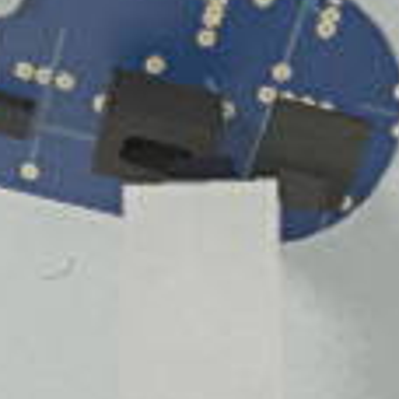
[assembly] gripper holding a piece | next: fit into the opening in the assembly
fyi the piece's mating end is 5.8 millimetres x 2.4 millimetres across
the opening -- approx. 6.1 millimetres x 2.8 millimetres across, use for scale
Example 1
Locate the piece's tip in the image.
(202, 168)

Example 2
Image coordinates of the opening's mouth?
(156, 156)

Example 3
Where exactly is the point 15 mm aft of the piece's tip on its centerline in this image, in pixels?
(202, 272)

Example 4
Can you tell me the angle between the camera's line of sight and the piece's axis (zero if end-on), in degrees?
31 degrees

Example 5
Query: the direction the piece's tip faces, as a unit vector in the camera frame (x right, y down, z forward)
[0.00, -0.64, 0.77]

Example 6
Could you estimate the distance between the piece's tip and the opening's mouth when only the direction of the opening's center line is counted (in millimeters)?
1.9 mm

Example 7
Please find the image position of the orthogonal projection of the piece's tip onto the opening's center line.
(155, 167)

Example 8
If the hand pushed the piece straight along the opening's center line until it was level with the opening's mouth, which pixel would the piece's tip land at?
(202, 157)

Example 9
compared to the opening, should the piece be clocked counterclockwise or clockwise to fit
clockwise

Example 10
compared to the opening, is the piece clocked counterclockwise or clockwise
counterclockwise

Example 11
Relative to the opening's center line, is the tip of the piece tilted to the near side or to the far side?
near side

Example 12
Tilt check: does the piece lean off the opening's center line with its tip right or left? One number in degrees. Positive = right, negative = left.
0
